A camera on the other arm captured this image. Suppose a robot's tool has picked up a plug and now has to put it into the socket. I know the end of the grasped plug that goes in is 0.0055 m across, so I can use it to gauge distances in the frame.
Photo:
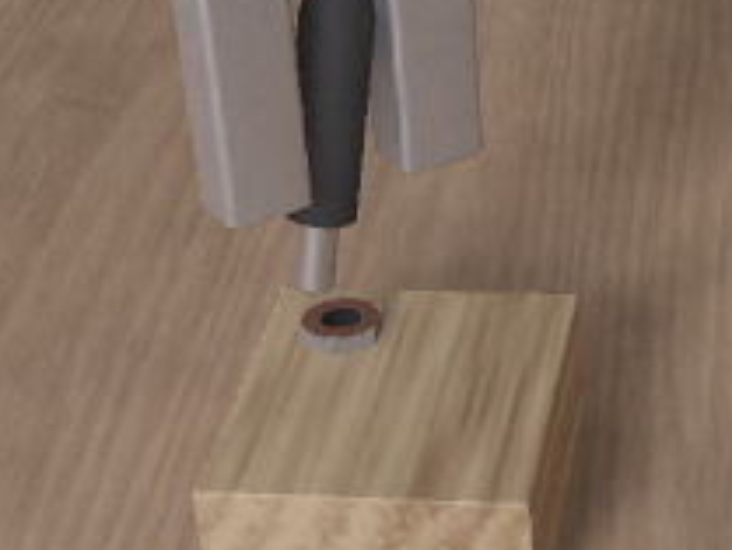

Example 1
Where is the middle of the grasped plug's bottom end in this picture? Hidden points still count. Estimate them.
(313, 289)

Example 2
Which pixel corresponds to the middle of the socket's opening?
(340, 318)

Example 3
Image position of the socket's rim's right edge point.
(361, 316)

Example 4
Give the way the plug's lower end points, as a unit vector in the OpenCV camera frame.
[-0.10, 0.86, 0.50]

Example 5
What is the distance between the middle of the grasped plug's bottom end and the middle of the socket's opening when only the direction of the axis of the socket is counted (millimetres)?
10 mm

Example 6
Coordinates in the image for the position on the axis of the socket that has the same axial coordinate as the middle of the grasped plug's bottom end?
(334, 252)

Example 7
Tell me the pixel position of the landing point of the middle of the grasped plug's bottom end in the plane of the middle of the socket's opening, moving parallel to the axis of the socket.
(320, 355)

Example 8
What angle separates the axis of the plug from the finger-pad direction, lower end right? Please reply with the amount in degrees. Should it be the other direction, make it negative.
-11

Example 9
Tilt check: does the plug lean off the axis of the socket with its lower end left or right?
Left

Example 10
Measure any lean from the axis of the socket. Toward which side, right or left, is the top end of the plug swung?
right

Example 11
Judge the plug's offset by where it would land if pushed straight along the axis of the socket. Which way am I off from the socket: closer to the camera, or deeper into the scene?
Closer to the camera.

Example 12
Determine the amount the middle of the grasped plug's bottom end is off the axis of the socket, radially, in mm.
10 mm
